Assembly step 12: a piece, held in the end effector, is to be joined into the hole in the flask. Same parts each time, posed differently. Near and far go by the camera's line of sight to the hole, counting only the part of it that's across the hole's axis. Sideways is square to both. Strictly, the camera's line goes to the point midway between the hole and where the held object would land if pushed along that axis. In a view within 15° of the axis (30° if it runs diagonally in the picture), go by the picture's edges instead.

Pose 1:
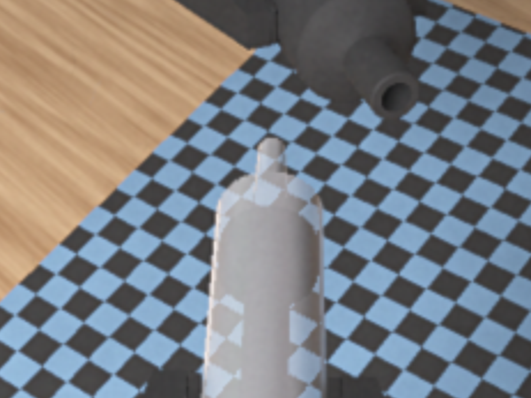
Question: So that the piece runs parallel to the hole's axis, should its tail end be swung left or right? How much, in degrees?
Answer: Right, 17.6 degrees
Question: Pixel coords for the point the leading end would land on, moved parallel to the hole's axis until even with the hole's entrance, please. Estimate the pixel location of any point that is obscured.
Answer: [248, 107]
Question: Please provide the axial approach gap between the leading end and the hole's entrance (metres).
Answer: 0.0128 m

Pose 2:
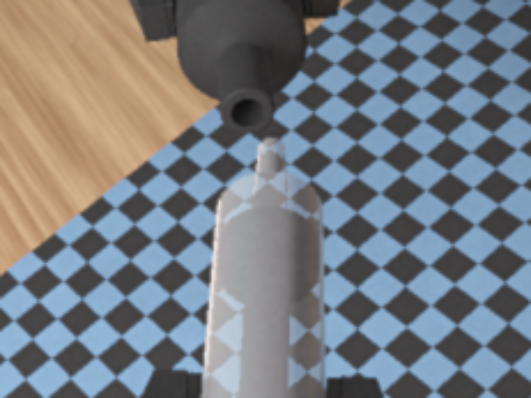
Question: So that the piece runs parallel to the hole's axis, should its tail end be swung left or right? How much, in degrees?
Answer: Right, 4.7 degrees
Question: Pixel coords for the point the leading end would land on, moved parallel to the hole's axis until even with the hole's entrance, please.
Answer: [267, 104]
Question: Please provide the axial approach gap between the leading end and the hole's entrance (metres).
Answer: 0.0118 m

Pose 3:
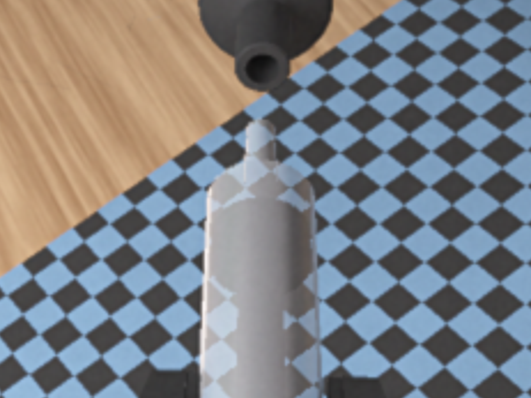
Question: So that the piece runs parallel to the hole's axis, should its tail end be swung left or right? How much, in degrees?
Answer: Left, 1.7 degrees
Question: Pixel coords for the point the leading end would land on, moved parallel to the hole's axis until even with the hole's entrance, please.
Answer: [262, 87]
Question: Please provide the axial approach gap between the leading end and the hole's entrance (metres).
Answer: 0.0113 m

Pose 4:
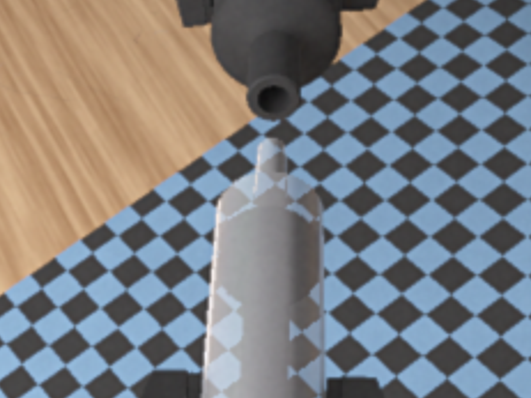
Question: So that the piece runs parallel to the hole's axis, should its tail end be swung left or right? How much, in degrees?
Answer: 0.0 degrees
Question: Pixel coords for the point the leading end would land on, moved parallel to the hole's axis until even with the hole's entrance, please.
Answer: [273, 99]
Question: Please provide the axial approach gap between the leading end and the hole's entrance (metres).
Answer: 0.0131 m

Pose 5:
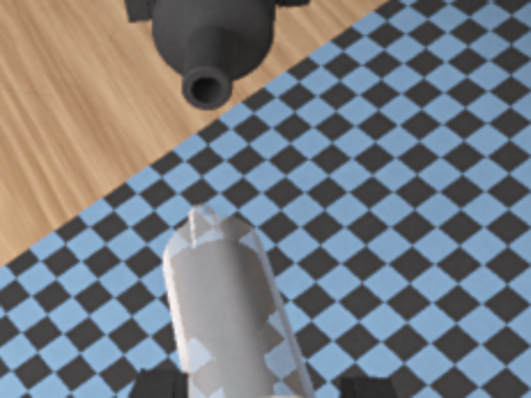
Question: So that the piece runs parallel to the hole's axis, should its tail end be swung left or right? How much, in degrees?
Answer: Left, 8.8 degrees
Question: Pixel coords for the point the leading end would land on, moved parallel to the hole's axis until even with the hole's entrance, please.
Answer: [211, 120]
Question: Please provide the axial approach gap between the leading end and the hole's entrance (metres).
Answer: 0.0261 m

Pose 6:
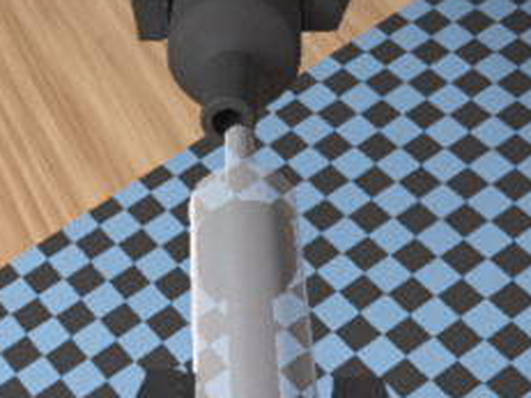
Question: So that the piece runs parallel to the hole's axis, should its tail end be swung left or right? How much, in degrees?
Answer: Left, 4.8 degrees
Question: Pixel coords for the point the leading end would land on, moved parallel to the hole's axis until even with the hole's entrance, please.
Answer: [239, 119]
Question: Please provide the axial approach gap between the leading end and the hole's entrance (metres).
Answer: 0.0044 m

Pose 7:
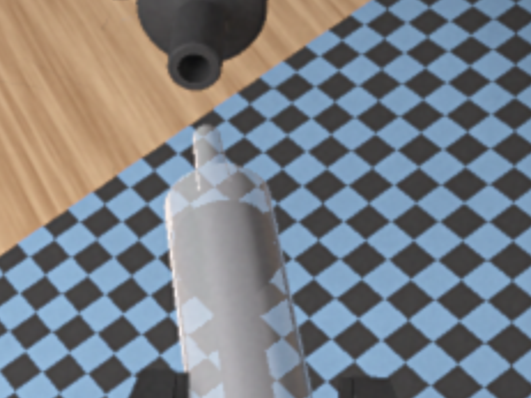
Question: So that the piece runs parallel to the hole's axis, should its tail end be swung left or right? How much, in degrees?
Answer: Left, 9.6 degrees
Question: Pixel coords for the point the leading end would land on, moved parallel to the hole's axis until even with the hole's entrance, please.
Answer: [212, 80]
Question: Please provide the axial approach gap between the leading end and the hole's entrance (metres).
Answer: 0.0152 m

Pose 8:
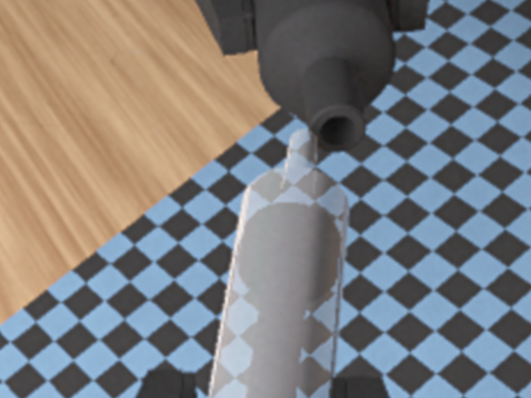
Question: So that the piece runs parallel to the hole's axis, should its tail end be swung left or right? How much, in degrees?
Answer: Right, 8.8 degrees
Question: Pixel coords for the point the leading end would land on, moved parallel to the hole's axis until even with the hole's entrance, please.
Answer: [303, 131]
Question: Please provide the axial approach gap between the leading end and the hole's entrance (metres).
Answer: 0.0022 m
